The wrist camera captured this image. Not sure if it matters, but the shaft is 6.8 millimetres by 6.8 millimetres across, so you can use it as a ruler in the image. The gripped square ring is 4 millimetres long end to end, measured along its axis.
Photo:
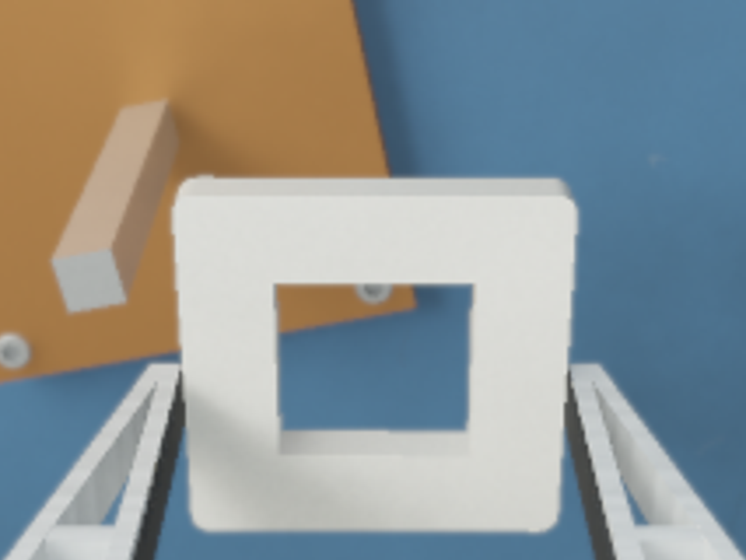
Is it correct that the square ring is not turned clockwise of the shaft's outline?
No

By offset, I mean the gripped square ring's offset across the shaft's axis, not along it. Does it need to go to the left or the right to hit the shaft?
left

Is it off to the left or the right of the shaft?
right

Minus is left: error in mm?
30.6 mm

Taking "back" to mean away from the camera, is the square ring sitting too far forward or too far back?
too far forward

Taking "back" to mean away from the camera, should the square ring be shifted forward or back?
back

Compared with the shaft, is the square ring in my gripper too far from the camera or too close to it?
It's too close to the camera.
